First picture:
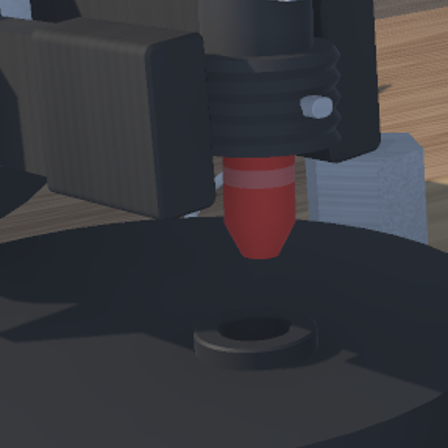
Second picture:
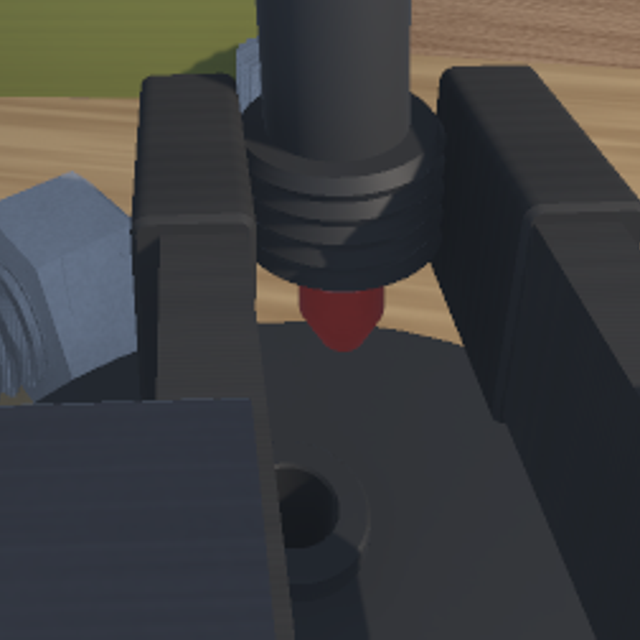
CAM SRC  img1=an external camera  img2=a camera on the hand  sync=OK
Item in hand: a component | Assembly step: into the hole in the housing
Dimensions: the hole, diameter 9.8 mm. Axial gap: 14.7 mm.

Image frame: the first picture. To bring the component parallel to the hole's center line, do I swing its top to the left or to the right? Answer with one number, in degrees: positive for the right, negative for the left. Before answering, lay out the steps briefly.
Tip at (260,254)
30 mm back along its center line: (255,30)
If it were straight, that would be at (243,33)
The difference has a component of 12.5 px to the right
At about 7.92 px/mm, that's 12.5 / 7.92 = 1.6 mm
Its top leans asin(1.6 / 30) = 3° that way, so its tip points to the left
So: -3

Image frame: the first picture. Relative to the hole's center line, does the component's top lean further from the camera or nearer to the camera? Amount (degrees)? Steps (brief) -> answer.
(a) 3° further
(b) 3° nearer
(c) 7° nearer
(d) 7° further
If it were straight, the component would be seen about 71° from end-on
It's seen about 74° from end-on
Its top leans 74 - 71 = 3° further from the camera, so its tip points nearer to the camera
So: a

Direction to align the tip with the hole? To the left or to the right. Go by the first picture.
Left

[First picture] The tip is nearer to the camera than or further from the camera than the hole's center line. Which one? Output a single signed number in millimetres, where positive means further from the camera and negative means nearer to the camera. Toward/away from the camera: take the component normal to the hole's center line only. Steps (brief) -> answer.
The first picture: tip at (260,254), hole at (254,327)
The second picture: tip at (342,335), hole at (291,504)
Let g be the gap along the axis, d the offset away from the first picture's camera, and s the offset to the right in the first picture
s ≈ 1.5 mm
In the first picture it looks 9.7 mm out along the axis: 0.93 g + 0.36 d = 9.7
In the second picture it looks 17.2 mm out along the axis: 0.61 g - 0.66 d + 0.44 s = 17.2
Solving: g = 14.8 mm, d = -11.4 mm
So: -11.4
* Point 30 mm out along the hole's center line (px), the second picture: (298,287)
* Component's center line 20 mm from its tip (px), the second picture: (337,187)
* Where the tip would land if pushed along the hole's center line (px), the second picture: (336,430)
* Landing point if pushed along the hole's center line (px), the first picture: (268,356)
